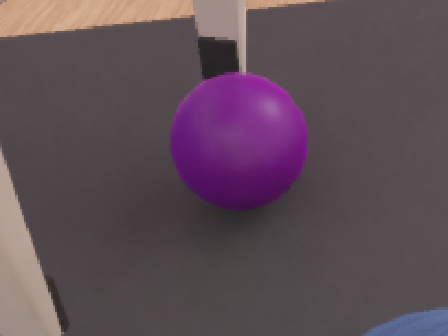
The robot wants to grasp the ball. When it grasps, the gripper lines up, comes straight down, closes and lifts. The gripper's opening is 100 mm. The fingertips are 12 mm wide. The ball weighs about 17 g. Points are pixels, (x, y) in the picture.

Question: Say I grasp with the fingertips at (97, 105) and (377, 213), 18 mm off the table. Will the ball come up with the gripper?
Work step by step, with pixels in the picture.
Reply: Way in: clear.
The fingers overlap it by 20 mm from their tips.
Width at the pads: 37 mm
Once gripped, the pads press on it head-on.
Weight: about 17 g
Center of mass: (239, 141), 6 mm horizontally from the middle of where it's gripped
The pads can hold that.
Answer: Yes
